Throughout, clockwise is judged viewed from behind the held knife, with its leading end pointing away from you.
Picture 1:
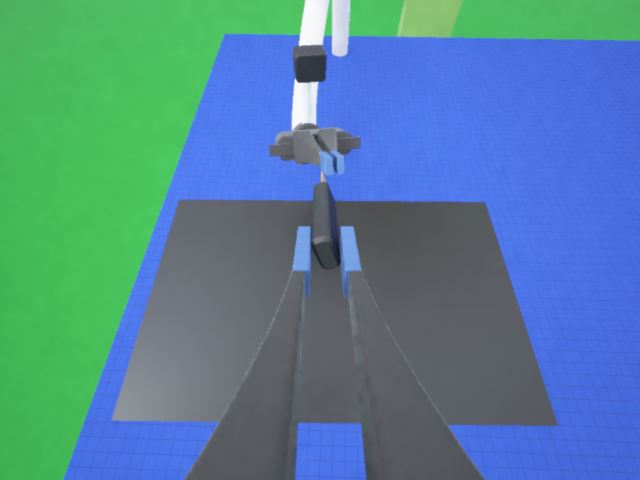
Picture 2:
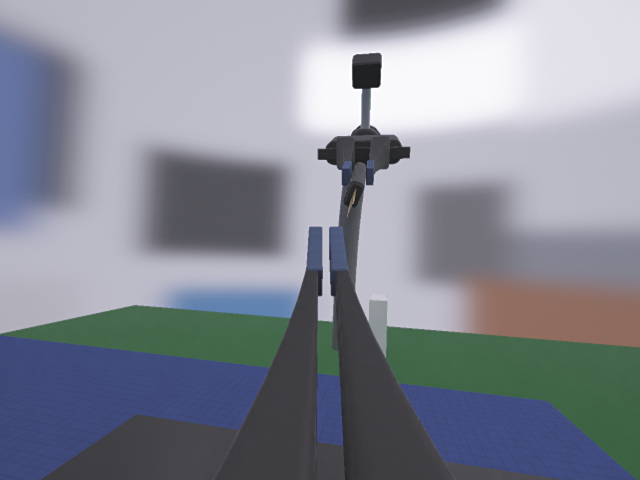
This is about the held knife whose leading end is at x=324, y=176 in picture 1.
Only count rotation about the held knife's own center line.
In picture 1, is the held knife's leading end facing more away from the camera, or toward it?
away
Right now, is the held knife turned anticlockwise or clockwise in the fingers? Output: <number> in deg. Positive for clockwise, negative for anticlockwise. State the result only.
-21
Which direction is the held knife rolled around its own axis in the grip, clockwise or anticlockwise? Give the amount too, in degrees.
21° anticlockwise
